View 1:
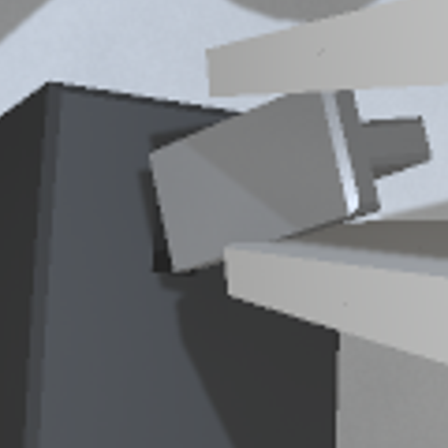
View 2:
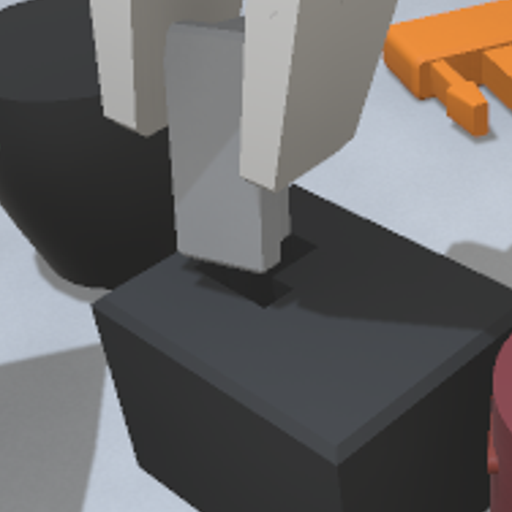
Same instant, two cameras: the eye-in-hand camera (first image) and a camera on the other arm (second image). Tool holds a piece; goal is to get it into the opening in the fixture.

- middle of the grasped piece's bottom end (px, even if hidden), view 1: x=203, y=208
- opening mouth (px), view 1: x=213, y=216
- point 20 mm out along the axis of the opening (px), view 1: x=301, y=186
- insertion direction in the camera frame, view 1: [-0.50, 0.18, 0.85]
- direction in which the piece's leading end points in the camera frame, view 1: [-0.69, 0.25, 0.68]
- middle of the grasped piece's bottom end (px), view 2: x=248, y=251
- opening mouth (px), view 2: x=267, y=263
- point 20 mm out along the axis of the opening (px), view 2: x=244, y=117
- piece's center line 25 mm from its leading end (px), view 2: x=239, y=37
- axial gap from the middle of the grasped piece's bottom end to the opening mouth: 3.1 mm
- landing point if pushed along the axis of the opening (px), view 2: x=252, y=272
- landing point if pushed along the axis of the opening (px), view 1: x=191, y=212
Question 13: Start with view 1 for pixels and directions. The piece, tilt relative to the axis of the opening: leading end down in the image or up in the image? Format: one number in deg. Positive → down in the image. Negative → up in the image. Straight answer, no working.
+1
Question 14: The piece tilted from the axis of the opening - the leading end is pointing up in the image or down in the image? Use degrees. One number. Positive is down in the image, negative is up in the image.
+1
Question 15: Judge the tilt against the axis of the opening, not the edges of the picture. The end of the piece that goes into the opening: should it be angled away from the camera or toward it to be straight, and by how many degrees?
Away from the camera, 15°
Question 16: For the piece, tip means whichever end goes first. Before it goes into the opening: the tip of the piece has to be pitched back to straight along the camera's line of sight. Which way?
Away from the lens
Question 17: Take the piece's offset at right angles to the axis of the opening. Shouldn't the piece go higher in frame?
No
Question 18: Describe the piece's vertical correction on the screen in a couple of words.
Move it down
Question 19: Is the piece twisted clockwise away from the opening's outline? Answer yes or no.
No
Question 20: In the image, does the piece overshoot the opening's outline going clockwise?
No.
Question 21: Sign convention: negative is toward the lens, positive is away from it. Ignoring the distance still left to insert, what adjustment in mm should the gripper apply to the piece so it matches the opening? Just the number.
2.2
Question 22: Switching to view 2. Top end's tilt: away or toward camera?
away
